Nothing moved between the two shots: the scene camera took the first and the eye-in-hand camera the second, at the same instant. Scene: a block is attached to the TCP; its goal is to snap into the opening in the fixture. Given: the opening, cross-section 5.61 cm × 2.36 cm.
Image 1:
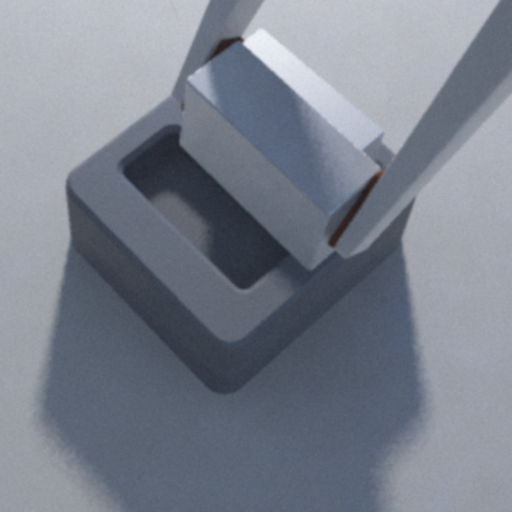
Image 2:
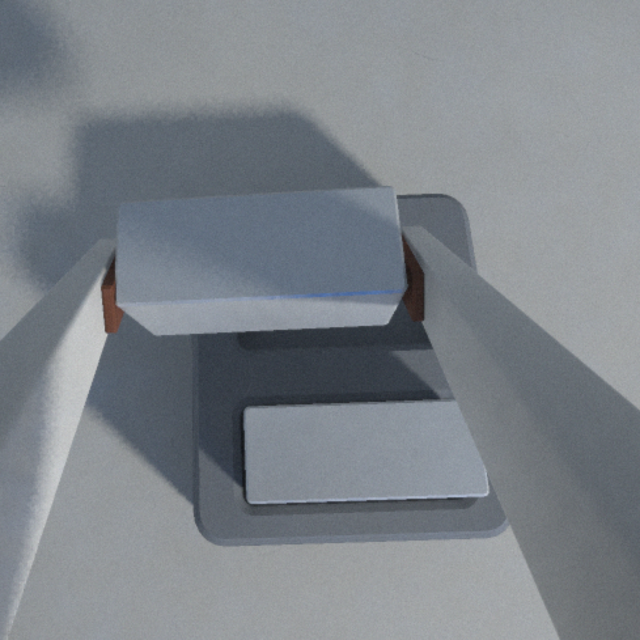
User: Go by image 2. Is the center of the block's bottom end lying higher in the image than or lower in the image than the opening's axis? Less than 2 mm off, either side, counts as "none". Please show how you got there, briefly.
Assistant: Bottom at [267, 285], opening at [340, 300]
Gap along the axis ≈ 35.4 mm
Pushed straight in, it lands at [267, 313]
Its miss has a component of 12.5 px down in the image
Scale that way ≈ 3.75 px/mm
Offset = 12.5 / 3.75 = 3.3 mm
Answer: lower
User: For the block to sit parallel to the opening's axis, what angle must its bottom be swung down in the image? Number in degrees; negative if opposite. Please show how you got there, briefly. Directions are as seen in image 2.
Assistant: Bottom at [267, 285]
30 mm back along its center line: [258, 251]
If it were straight, that would be at [266, 252]
The difference has a component of 0.4 px up in the image
At about 5.19 px/mm, that's 0.4 / 5.19 = 0.1 mm
Its back end leans asin(0.1 / 30) = 0° that way
Answer: 0
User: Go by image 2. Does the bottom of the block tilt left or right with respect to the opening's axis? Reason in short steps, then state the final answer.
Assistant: Bottom at [267, 285]
30 mm back along its center line: [258, 251]
If it were straight, that would be at [266, 252]
The difference has a component of 8.2 px left
At about 5.29 px/mm, that's 8.2 / 5.29 = 1.6 mm
Its back end leans asin(1.6 / 30) = 3° that way, so its bottom points right
Answer: right
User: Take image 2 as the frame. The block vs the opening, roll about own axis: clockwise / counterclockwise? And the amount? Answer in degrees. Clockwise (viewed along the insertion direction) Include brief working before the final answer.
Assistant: Across its bottom, its midline runs from [154, 291] to [382, 279]
Matched to the opening, that would run from [154, 291] to [382, 279]
So it's rolled about 0°
Answer: 0 degrees
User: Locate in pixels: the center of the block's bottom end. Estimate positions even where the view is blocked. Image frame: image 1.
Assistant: [267, 185]
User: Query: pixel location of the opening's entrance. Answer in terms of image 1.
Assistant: [207, 204]
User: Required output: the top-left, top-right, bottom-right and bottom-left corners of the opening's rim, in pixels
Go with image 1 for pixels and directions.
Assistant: [118, 168], [173, 125], [299, 243], [243, 290]
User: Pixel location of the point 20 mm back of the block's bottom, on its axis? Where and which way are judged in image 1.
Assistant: [275, 151]
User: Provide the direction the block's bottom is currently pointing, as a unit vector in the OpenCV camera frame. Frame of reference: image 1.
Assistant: [-0.01, 0.54, 0.84]
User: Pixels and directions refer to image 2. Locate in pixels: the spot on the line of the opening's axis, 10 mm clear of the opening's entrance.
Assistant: [343, 292]
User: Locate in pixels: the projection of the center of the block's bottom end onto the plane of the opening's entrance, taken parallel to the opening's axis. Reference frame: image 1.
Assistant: [258, 242]
